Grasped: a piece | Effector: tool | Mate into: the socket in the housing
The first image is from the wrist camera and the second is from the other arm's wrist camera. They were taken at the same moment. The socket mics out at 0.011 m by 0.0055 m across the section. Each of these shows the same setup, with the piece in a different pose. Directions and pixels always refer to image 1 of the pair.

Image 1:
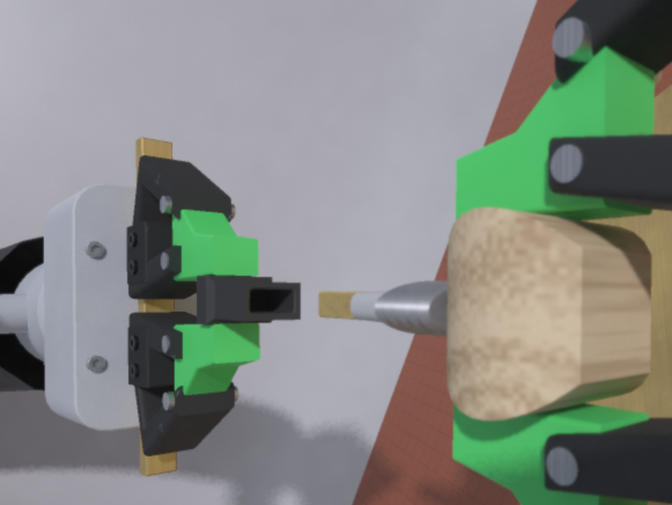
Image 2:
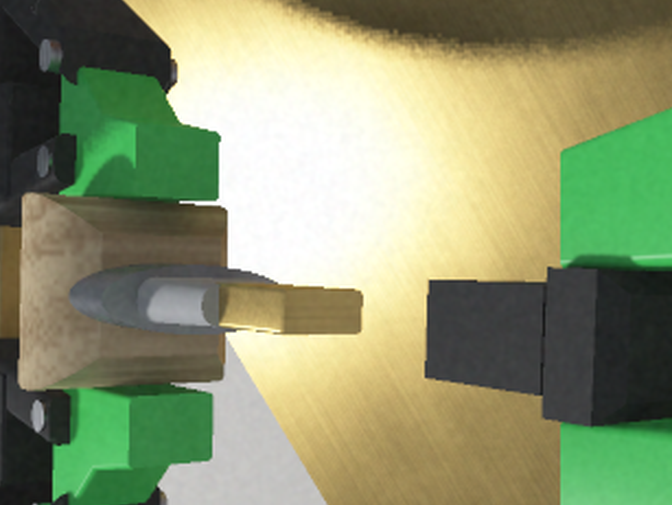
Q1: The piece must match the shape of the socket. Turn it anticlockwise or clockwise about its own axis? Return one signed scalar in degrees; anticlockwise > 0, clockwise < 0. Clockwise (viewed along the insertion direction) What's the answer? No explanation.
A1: 0
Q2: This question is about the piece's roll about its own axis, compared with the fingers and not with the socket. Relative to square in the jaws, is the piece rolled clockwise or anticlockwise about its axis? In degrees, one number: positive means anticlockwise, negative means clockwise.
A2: 0
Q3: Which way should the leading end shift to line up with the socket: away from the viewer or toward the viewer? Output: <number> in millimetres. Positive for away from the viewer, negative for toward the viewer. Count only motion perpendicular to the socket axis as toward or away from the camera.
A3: 0.0
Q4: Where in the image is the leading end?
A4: (340,303)
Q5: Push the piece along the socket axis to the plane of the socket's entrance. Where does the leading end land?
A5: (273,301)

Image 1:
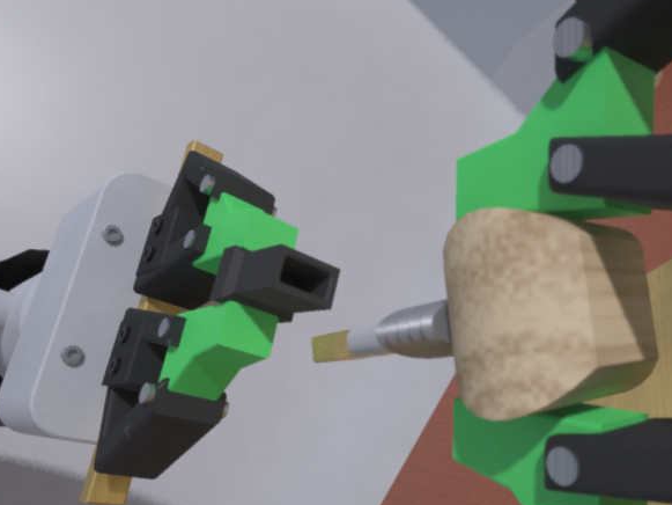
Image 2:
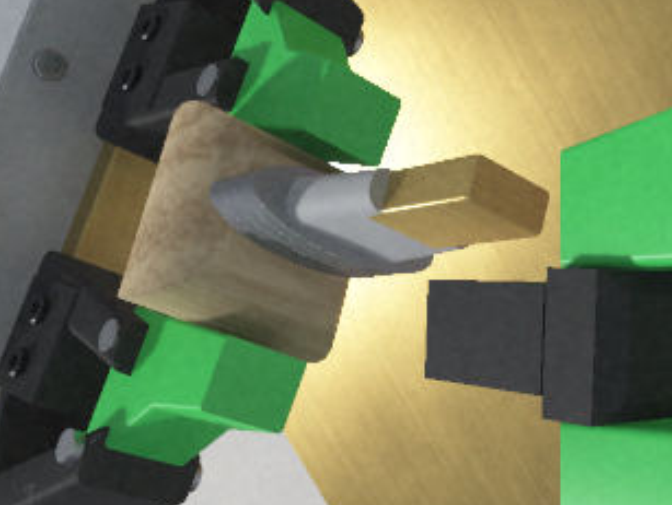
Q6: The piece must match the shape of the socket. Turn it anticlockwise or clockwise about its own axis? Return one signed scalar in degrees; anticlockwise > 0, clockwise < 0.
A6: -19
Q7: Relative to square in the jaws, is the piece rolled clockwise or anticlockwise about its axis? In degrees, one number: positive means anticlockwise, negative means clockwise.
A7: 0
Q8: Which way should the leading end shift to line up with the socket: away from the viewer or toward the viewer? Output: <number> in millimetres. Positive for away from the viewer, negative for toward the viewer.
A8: -1.4
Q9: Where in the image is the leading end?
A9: (333,348)
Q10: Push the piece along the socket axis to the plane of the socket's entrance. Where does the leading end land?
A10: (320,349)

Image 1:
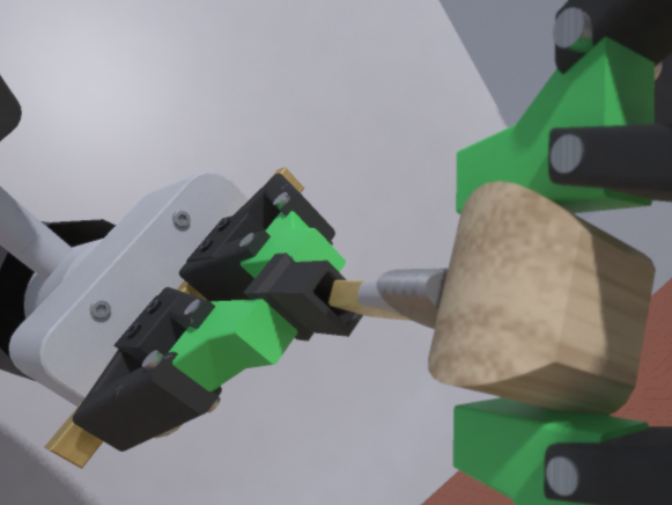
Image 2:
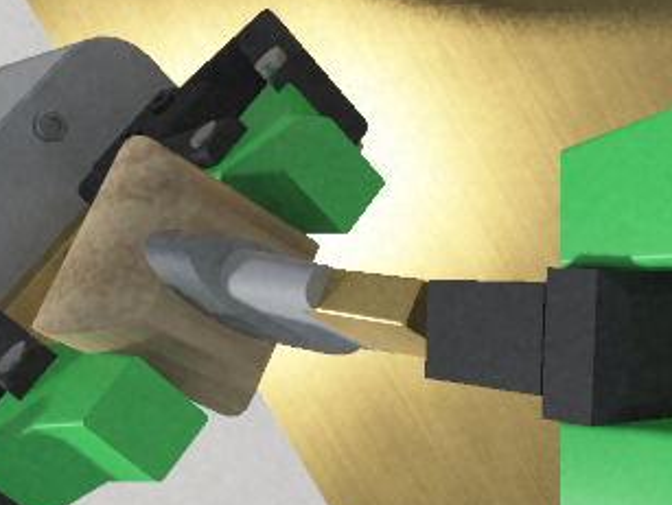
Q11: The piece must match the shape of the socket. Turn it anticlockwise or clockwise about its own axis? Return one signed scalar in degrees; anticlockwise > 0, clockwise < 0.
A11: -25
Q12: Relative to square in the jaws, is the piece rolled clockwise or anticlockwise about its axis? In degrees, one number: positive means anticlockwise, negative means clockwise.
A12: -15
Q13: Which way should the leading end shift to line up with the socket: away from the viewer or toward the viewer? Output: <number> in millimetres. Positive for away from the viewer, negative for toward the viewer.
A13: 0.1
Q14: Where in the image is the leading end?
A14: (352,299)
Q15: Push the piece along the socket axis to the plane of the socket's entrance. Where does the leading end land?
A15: (338,298)
